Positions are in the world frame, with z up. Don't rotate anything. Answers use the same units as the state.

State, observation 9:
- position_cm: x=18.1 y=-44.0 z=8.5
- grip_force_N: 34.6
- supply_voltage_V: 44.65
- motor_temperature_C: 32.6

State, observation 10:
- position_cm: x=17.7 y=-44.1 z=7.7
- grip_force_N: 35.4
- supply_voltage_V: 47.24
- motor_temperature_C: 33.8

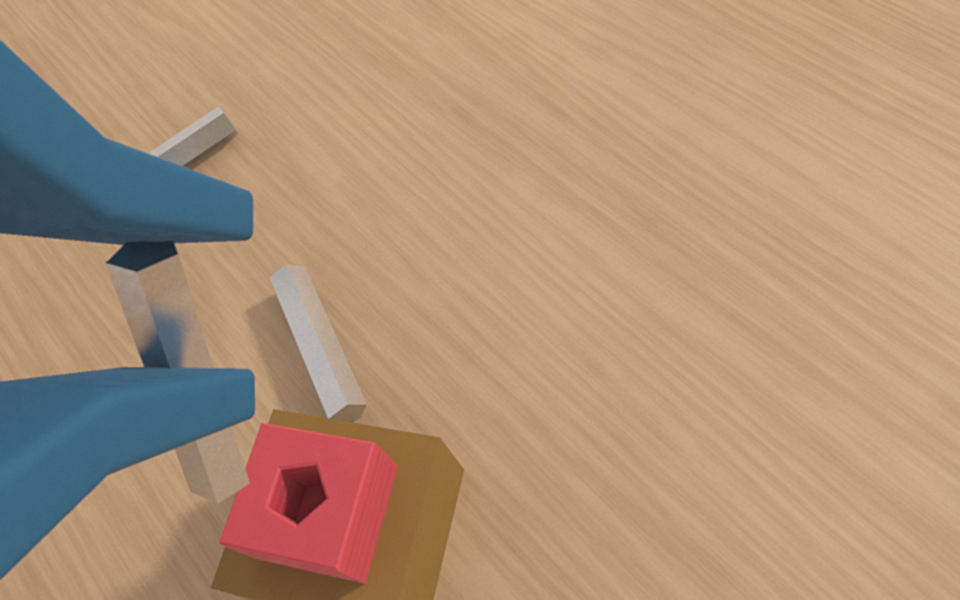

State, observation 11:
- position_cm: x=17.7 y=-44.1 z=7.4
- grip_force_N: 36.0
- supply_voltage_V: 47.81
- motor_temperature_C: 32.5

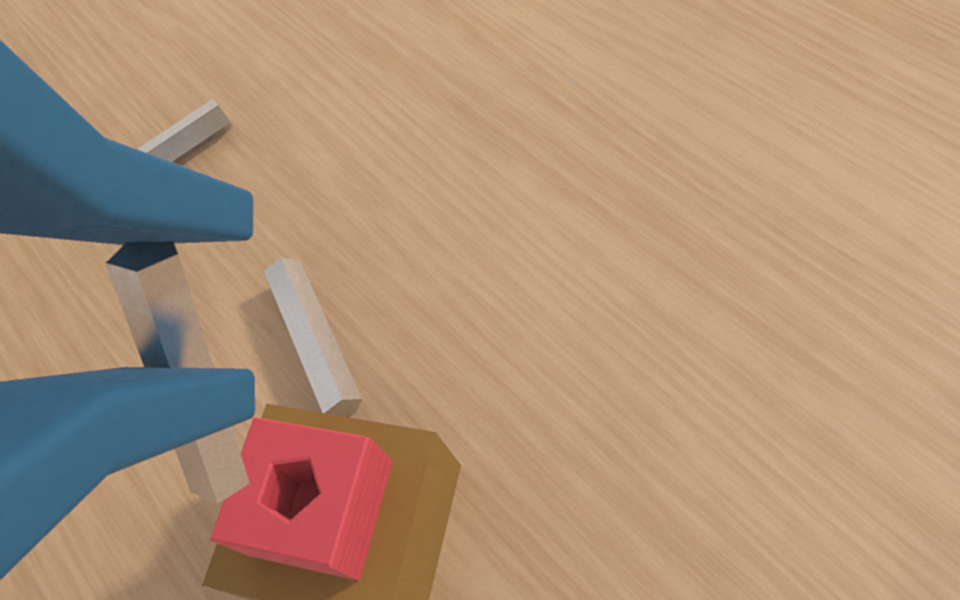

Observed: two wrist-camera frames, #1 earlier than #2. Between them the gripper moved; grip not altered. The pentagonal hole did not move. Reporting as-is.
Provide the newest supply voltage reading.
47.81 V
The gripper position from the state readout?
x=17.7 y=-44.1 z=7.4
